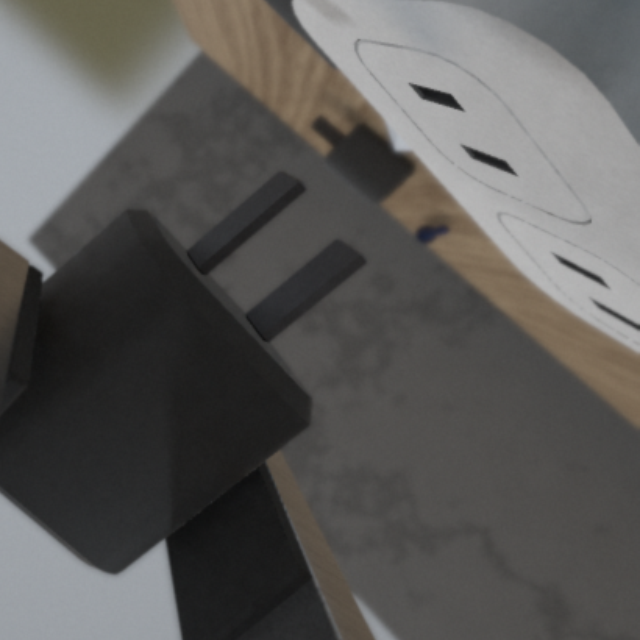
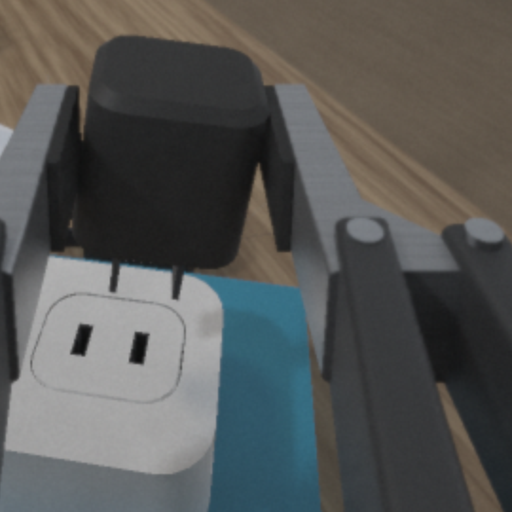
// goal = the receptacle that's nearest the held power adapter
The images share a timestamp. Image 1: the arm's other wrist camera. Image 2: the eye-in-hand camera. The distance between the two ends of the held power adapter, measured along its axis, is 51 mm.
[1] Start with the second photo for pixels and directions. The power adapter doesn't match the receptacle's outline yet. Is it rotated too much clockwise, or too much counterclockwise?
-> It's rotated too much counterclockwise.
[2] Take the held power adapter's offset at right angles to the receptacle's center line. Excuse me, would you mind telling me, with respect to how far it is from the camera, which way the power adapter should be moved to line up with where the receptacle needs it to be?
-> Farther from the camera
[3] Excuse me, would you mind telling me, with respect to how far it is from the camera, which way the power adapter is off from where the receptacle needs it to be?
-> Too near the camera
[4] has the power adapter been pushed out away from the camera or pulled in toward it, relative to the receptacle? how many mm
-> pulled in toward the camera, 4.0 mm
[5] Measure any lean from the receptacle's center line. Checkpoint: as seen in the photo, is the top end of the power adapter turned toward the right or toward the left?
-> right
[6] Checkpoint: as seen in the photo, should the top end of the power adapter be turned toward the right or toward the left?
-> left
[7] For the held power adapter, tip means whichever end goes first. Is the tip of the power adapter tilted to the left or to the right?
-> The tip is tilted to the left.
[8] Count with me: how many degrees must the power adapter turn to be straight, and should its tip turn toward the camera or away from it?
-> 3 degrees, toward the camera.
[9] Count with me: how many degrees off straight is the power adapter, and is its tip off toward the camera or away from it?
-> 3 degrees, away from the camera.
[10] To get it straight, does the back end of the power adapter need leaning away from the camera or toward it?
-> Away from the camera
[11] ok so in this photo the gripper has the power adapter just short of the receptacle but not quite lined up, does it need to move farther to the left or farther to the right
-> farther to the left
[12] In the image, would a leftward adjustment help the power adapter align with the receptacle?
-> Yes
